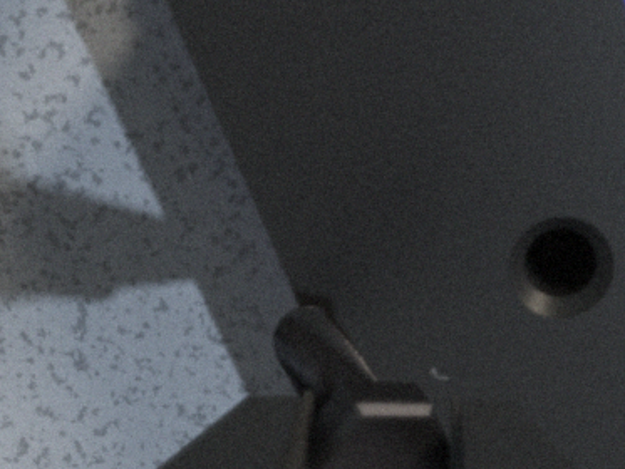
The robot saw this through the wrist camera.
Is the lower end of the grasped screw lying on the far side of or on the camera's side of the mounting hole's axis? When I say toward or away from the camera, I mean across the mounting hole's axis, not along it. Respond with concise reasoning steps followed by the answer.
Leading end at [306, 337], mounting hole at [561, 268]
Gap along the axis ≈ 6.3 mm
Pushed straight in, it lands at [310, 318]
Its miss has a component of 55.5 px away from the camera
Scale that way ≈ 8.26 px/mm
Offset = 55.5 / 8.26 = 6.7 mm
Final answer: Far side
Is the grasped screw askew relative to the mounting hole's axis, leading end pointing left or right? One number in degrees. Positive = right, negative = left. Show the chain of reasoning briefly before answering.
Leading end at [306, 337]
30 mm back along its center line: [380, 456]
If it were straight, that would be at [277, 452]
The difference has a component of 101.4 px right
At about 10.75 px/mm, that's 101.4 / 10.75 = 9.4 mm
Its tail end leans asin(9.4 / 30) = 18° that way, so its leading end points left
Final answer: -18
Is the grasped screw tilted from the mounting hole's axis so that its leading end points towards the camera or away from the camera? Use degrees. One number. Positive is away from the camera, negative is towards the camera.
-2
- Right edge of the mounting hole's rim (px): [597, 269]
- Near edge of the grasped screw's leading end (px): [305, 305]
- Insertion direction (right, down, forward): [-0.03, -0.42, 0.91]
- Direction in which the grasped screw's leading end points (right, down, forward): [-0.34, -0.43, 0.84]
